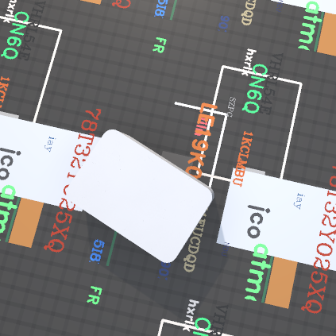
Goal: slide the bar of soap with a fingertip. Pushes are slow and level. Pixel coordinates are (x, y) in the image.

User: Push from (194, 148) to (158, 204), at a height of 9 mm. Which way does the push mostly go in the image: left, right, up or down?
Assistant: down

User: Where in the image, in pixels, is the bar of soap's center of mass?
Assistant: (144, 193)

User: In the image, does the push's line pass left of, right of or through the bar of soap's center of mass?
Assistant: Right of it

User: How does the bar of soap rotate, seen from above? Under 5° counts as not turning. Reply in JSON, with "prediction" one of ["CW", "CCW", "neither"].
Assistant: {"prediction": "CW"}
